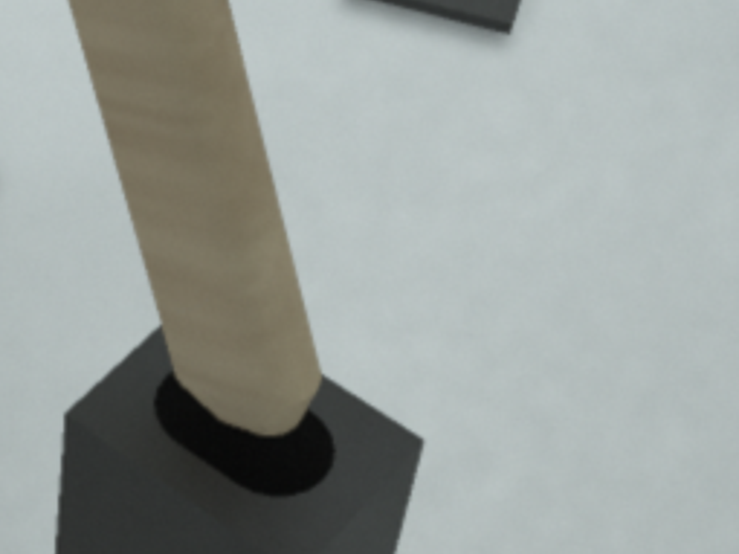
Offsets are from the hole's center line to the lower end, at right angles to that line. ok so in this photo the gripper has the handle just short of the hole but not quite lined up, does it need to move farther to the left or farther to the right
farther to the left
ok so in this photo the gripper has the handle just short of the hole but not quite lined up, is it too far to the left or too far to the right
too far to the right
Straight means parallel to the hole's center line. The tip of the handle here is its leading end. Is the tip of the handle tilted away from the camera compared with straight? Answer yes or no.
no
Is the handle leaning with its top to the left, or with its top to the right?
Top to the left
